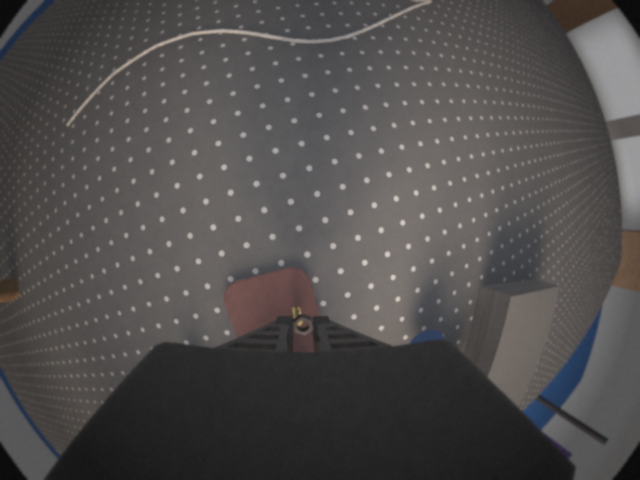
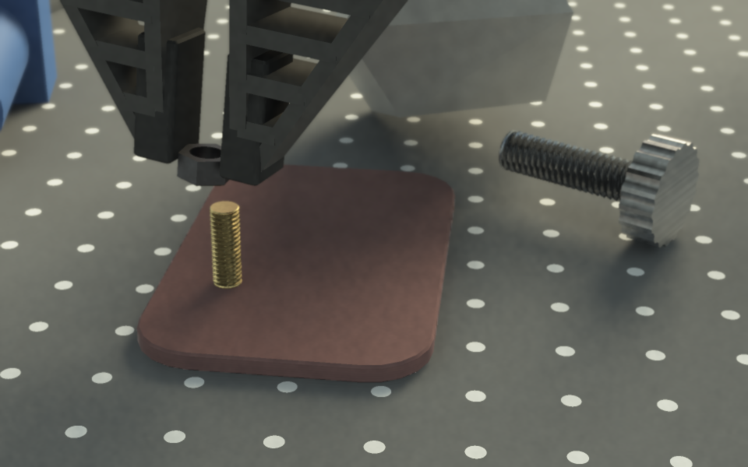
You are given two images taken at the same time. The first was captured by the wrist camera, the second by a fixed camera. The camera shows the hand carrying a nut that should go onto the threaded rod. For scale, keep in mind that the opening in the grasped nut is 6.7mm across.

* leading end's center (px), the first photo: [302, 321]
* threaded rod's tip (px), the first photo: [297, 321]
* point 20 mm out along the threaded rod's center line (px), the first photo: [300, 337]
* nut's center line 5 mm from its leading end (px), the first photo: [303, 326]
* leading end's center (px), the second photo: [205, 177]
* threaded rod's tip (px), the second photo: [224, 206]
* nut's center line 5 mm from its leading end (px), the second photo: [206, 153]
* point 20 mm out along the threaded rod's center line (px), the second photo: [220, 111]
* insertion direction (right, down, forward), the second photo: [-0.01, 0.90, 0.44]
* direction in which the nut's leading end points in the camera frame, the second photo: [-0.11, 0.91, 0.40]
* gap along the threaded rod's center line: 7 mm
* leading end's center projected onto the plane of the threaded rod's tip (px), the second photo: [207, 210]
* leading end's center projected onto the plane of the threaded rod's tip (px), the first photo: [301, 316]
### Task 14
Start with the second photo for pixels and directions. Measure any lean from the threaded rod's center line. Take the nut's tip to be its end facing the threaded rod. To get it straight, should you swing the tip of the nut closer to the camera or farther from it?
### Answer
farther
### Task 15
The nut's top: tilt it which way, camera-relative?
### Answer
Toward the camera.
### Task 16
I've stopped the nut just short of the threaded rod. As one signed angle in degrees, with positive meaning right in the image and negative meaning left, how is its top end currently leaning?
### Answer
6°
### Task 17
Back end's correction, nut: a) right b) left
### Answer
b
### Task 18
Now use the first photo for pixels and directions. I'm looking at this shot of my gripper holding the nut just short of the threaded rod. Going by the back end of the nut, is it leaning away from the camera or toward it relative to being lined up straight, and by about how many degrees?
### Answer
Away from the camera, 4°
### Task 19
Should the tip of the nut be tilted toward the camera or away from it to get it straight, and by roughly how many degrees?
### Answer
Away from the camera, 4°
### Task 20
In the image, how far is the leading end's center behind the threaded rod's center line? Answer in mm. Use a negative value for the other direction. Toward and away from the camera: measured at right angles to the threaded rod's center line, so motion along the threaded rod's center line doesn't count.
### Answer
-2
